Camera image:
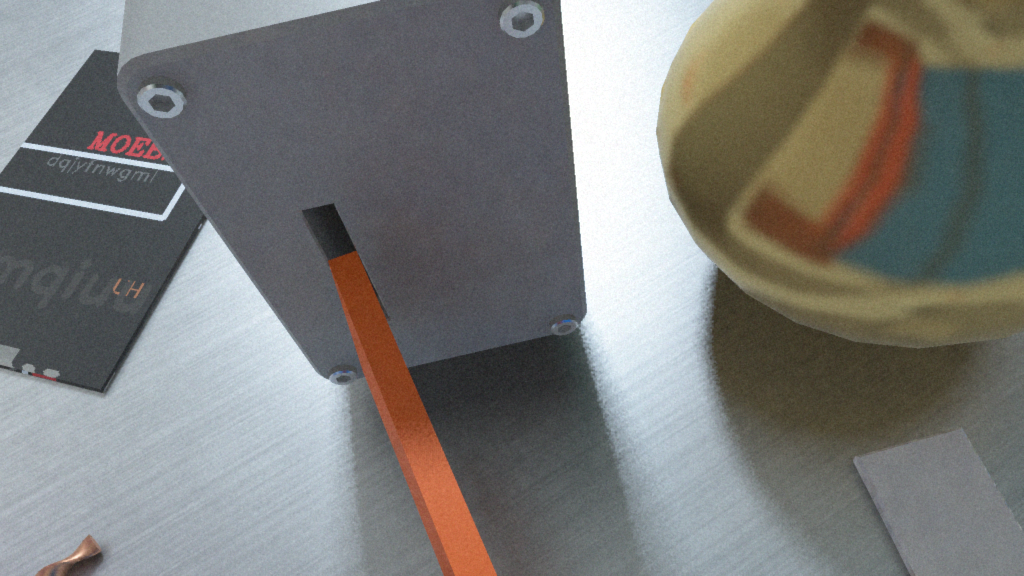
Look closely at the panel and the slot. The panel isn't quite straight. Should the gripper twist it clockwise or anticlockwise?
anticlockwise
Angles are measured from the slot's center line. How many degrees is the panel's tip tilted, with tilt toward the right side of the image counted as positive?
-13°
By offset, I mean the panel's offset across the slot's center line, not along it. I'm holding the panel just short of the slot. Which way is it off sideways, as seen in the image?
Right.
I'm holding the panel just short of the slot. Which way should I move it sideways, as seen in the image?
Left.
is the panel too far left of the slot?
no
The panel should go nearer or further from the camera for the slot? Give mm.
Nearer, 3 mm.
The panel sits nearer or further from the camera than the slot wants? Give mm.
Further, 3 mm.
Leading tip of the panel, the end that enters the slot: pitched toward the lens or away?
Away
